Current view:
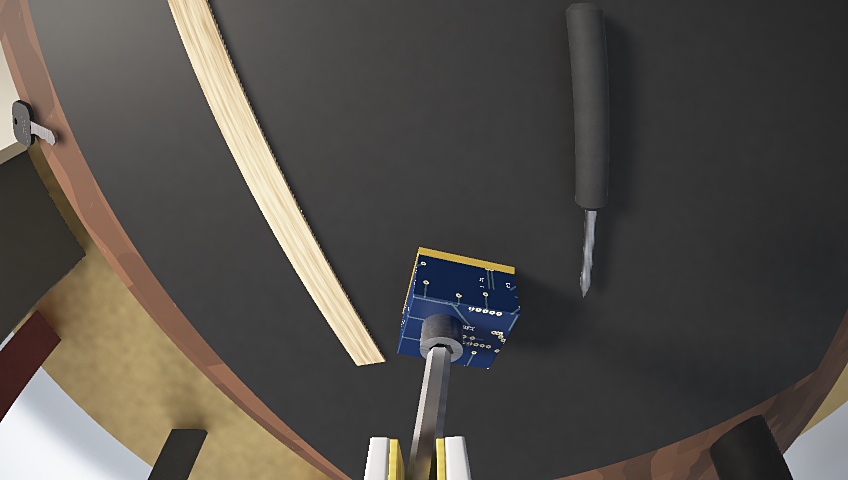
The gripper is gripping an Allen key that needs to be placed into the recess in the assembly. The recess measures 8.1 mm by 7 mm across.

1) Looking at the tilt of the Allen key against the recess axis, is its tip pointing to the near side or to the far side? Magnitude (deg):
far side, 6°
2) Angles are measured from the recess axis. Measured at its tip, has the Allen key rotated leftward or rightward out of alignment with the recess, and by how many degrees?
Rightward, 3°
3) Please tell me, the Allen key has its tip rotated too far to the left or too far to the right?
Too far to the right.
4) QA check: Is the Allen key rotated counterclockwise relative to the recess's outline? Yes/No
Yes
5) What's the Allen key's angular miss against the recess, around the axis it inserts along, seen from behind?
14 degrees counterclockwise
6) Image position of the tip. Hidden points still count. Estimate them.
(439, 353)
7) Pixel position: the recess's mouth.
(441, 350)
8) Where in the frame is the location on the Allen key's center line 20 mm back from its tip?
(432, 404)
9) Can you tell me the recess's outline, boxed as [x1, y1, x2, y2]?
[429, 343, 453, 357]
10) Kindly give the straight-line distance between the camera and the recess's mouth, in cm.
11.7 cm
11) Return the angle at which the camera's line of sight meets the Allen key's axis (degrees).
47°
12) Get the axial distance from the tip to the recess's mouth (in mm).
2 mm
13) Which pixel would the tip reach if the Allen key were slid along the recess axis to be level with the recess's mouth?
(439, 349)
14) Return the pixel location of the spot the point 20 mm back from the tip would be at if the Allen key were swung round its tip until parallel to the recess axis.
(436, 409)
